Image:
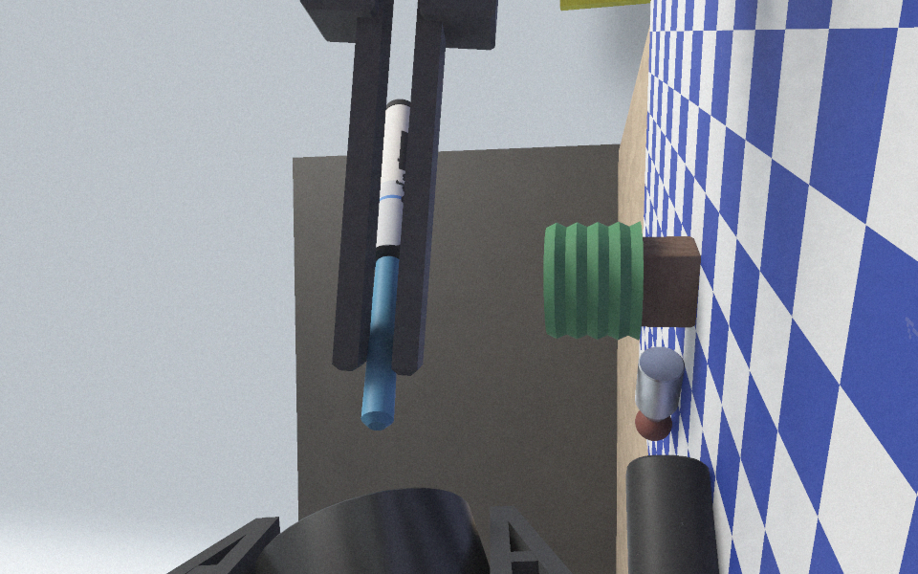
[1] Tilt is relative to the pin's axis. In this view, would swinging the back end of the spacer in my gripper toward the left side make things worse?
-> No
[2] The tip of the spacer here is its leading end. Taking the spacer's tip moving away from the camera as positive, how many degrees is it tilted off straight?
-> 4°
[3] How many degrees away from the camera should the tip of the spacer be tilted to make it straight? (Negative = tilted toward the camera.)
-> -4°
